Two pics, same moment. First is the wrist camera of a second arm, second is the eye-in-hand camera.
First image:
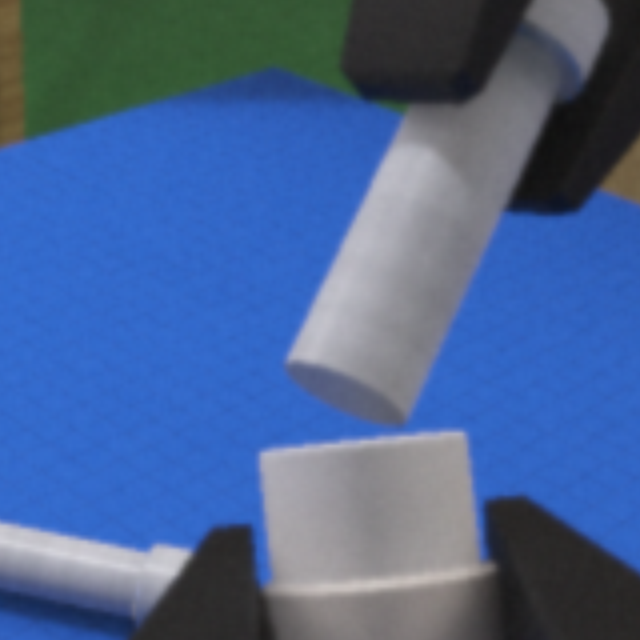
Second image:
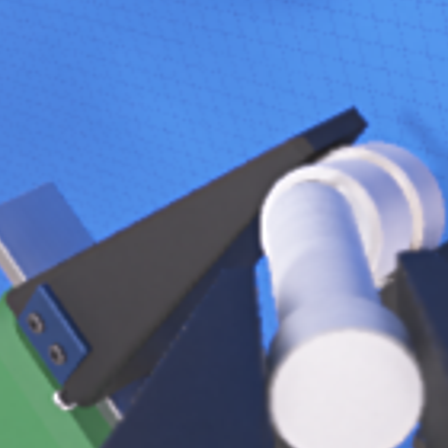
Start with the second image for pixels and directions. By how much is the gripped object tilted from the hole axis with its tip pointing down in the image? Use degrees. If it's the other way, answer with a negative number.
-24
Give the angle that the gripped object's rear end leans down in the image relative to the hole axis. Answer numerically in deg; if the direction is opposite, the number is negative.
24
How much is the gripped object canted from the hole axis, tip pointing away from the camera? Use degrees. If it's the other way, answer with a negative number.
24
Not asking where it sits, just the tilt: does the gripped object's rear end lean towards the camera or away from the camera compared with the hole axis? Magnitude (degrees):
Towards, 24°
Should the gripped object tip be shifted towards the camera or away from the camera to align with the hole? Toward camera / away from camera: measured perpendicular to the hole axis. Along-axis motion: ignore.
Away
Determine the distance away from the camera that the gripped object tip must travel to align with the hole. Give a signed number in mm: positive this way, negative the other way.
1.7
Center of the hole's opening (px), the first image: (362, 441)
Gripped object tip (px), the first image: (345, 394)
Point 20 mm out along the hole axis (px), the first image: (340, 242)
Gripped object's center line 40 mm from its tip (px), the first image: (497, 70)
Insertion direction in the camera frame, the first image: [0.10, 0.99, -0.09]
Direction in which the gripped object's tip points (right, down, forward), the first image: [-0.42, 0.86, -0.28]
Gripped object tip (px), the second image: (310, 223)
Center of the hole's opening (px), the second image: (319, 233)
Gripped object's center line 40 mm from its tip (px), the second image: (338, 355)
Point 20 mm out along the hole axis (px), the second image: (258, 255)
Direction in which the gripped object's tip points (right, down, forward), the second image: [-0.03, -0.33, 0.94]
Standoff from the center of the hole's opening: 4.9 mm
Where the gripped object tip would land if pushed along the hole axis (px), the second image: (324, 219)
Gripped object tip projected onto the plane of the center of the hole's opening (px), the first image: (350, 443)
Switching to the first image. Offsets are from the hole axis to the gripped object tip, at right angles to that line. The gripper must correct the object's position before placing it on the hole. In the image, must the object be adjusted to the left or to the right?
To the right
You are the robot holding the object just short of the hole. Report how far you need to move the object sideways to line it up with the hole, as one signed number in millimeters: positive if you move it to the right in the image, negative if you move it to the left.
+1.2 mm
